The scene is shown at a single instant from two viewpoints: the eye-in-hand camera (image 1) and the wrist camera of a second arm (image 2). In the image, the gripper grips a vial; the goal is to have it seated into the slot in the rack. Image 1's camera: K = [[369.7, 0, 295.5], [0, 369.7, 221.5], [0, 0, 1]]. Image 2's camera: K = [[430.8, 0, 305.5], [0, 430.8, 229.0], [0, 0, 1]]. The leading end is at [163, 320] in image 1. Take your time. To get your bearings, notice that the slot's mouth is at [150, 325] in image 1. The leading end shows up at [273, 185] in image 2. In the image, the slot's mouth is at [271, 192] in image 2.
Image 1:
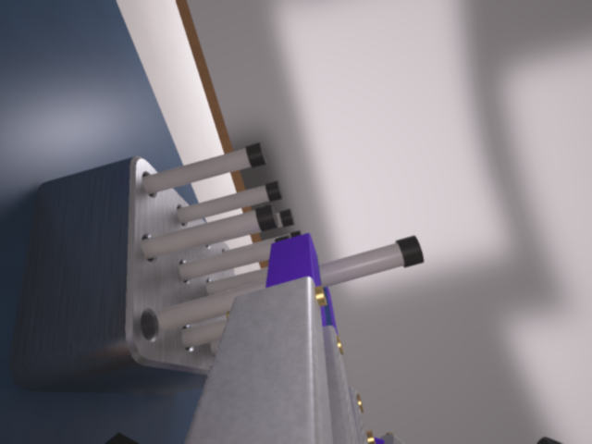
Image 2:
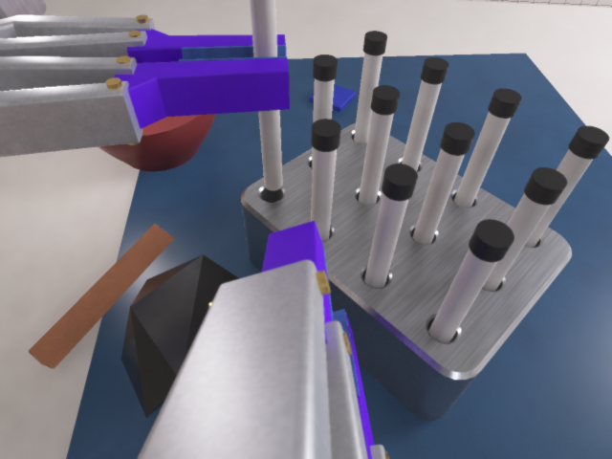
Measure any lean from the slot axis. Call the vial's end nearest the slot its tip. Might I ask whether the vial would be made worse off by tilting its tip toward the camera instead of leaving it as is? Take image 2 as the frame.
Yes
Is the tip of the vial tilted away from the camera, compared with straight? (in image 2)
No
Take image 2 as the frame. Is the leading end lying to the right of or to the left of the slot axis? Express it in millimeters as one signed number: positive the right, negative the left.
1.1
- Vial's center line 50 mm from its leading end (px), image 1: [286, 286]
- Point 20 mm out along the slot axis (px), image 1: [198, 313]
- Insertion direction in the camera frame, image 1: [-0.96, 0.25, 0.09]
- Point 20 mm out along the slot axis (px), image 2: [269, 160]
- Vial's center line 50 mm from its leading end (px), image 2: [267, 87]
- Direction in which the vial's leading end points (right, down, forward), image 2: [-0.01, 0.68, 0.73]
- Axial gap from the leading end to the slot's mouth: 5.1 mm
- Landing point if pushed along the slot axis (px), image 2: [274, 192]
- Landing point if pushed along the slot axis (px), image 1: [151, 323]
